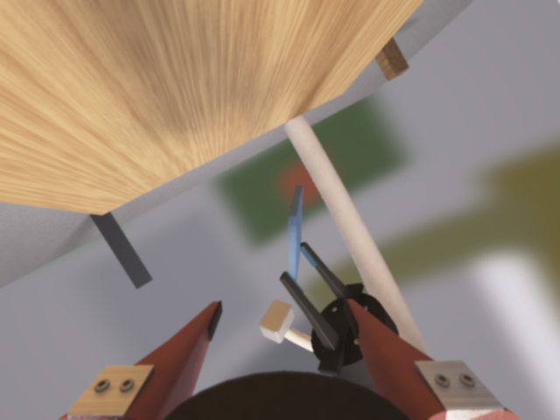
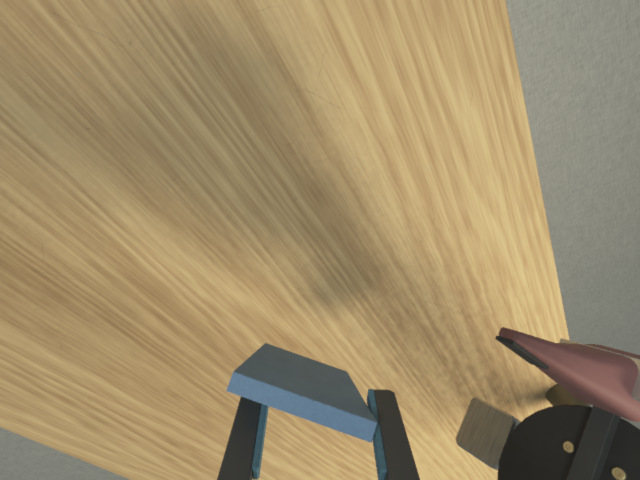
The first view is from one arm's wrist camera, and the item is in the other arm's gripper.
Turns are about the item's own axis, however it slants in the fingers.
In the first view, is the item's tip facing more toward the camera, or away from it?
Toward

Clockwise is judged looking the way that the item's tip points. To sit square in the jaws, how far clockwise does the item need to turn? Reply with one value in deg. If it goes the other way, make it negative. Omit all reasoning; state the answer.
-17
